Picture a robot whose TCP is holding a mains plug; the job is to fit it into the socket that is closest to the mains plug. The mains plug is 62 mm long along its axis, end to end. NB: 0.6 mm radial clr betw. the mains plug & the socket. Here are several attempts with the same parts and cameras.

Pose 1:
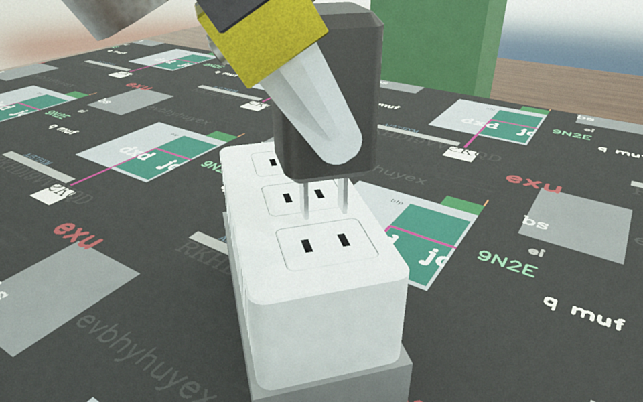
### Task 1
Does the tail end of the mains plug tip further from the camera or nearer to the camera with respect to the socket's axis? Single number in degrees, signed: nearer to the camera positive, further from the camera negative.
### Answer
0
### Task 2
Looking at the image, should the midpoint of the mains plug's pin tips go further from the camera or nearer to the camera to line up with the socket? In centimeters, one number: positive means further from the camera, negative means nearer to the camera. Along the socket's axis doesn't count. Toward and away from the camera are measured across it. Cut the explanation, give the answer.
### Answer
-0.18
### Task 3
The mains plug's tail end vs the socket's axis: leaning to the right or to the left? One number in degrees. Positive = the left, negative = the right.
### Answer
0
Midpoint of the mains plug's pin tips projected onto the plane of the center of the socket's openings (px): (323, 239)

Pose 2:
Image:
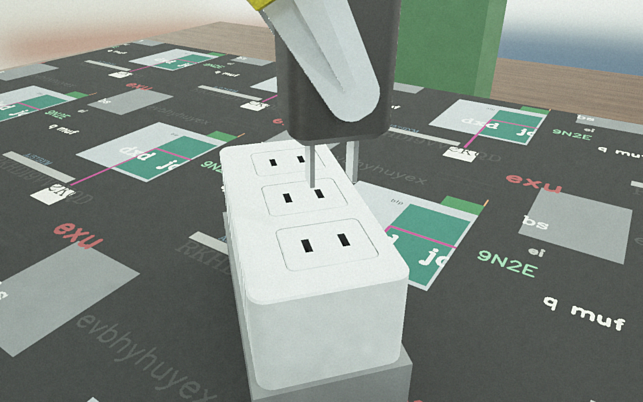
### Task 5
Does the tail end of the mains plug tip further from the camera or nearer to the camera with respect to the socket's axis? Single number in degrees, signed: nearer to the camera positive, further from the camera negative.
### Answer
2
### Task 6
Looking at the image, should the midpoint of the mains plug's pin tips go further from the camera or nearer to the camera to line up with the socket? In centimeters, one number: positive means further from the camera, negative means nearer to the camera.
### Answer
0.43
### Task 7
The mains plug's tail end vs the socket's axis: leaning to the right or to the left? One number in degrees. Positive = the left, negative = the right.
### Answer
-1
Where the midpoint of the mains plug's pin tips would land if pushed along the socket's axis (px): (330, 250)

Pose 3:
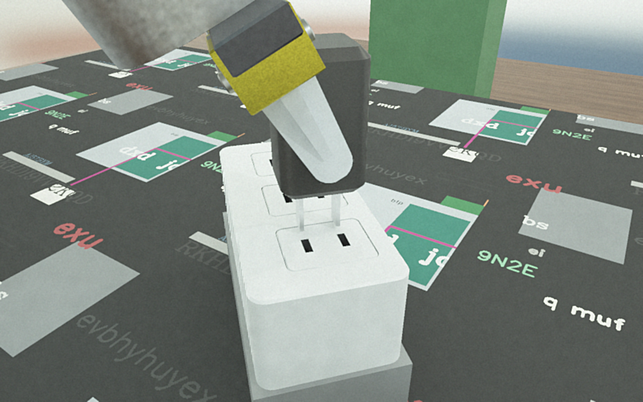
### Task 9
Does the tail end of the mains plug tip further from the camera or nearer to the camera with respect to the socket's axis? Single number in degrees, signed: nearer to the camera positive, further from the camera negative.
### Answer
0
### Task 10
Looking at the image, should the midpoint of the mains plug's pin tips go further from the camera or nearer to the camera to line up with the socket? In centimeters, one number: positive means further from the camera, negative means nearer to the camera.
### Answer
-0.93
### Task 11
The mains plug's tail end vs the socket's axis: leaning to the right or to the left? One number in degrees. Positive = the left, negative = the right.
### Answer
0
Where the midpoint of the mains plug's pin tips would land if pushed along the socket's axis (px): (318, 227)

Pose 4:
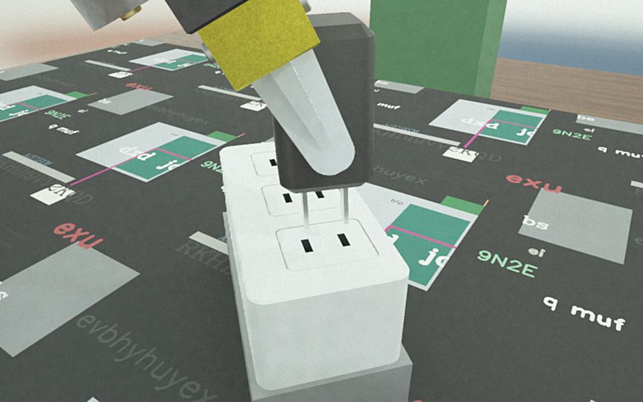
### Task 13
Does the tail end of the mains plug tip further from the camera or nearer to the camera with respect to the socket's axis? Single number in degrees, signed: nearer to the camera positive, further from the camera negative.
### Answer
0
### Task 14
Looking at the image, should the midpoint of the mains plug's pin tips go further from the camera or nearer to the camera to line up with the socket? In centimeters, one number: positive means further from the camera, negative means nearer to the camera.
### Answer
0.00
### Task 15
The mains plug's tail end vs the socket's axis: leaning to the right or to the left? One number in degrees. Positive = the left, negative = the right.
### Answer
2
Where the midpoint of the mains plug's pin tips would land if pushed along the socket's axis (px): (325, 242)

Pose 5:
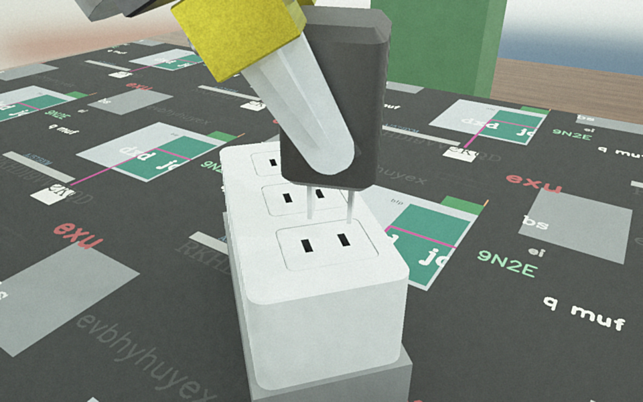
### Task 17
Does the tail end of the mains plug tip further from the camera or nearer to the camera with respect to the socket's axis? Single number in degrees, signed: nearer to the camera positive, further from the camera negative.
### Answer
4
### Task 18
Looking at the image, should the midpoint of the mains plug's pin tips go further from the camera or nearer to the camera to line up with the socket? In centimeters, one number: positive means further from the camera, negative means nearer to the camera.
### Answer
-0.04
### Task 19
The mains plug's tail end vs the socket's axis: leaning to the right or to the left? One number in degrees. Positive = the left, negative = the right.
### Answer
-1
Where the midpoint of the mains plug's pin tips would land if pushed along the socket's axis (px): (330, 242)

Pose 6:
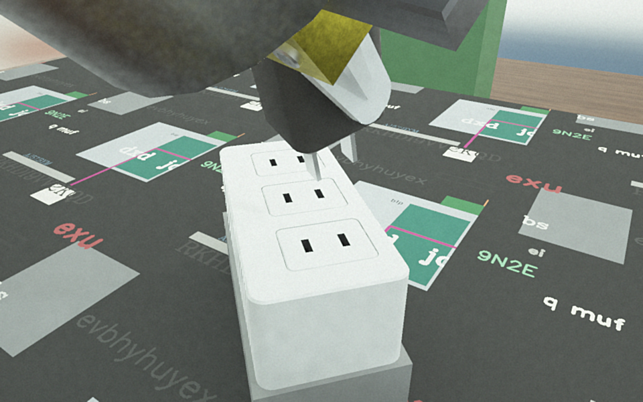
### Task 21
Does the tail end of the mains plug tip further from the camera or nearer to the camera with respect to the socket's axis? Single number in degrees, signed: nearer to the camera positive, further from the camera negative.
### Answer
17
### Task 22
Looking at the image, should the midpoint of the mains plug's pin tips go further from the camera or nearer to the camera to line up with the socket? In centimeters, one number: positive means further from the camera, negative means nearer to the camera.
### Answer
0.07
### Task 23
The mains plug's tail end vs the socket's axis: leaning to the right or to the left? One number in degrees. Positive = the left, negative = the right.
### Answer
8
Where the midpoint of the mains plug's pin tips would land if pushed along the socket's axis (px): (331, 244)

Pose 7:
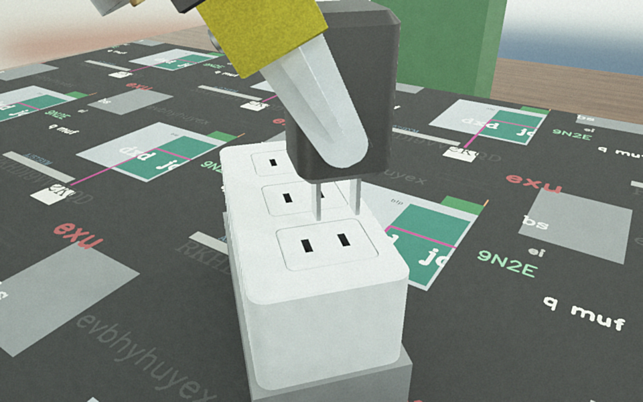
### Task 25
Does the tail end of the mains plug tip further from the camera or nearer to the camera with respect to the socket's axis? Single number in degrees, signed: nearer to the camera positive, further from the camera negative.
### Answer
0
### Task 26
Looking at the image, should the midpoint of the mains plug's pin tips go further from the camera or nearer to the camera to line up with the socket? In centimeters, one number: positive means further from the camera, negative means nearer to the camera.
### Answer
0.03
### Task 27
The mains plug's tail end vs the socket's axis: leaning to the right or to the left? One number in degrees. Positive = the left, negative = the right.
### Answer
0
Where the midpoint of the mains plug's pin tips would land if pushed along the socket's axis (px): (335, 243)
